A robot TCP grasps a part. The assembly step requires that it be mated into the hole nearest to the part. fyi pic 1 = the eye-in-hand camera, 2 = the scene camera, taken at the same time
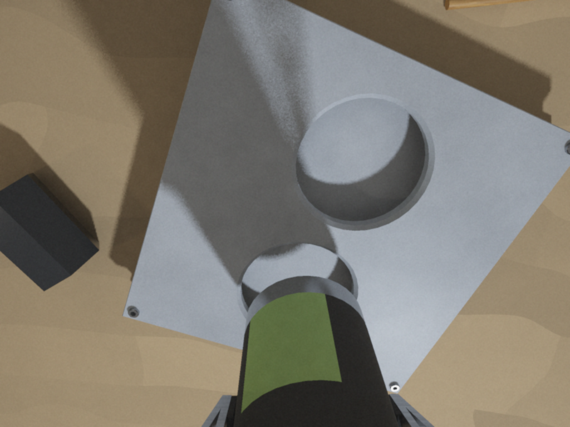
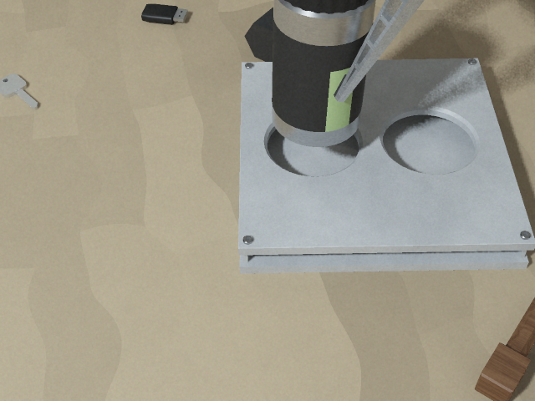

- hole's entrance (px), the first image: (297, 294)
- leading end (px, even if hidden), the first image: (304, 322)
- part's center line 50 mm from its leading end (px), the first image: (313, 416)
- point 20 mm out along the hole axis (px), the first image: (299, 320)
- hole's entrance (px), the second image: (313, 140)
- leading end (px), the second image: (315, 118)
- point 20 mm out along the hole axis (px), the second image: (314, 118)
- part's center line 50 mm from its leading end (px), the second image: (320, 54)
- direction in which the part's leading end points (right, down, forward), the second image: [-0.01, 0.67, 0.74]
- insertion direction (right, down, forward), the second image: [0.01, 0.66, 0.75]
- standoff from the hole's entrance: 21.1 mm
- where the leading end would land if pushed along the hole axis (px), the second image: (314, 142)
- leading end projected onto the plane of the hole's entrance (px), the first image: (301, 294)
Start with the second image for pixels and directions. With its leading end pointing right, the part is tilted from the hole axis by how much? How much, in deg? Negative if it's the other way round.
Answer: -1
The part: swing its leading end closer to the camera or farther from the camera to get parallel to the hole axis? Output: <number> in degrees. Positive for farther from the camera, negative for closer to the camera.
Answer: 1
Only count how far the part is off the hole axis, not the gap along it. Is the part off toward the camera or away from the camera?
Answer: toward the camera
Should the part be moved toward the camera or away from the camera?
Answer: away from the camera
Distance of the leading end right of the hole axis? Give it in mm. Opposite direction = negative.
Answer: 0.9
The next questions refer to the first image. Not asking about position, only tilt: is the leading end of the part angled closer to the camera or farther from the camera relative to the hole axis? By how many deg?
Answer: farther, 1°
